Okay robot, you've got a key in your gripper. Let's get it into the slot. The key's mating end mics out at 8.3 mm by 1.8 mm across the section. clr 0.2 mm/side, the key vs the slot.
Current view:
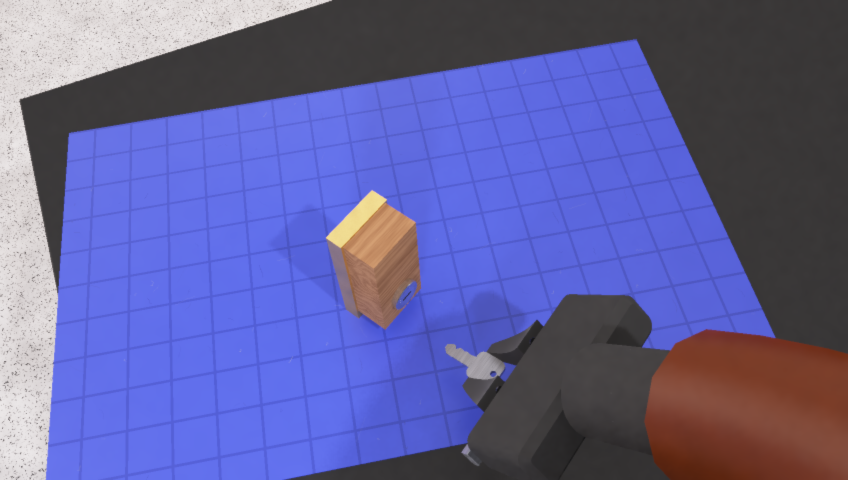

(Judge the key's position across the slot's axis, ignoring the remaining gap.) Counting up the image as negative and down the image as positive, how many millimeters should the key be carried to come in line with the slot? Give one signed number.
-12.1 mm
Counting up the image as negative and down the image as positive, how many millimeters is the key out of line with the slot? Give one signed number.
+12.1 mm
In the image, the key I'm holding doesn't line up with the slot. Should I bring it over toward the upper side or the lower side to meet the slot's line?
upper
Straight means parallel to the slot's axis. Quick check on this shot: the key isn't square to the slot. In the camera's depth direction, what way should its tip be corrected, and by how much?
Toward the camera, 11°
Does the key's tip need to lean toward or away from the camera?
It needs to lean toward the camera.
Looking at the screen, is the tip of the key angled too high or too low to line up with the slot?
Too low
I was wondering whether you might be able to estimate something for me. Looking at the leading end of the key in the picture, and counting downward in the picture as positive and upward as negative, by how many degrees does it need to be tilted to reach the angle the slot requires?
-4°
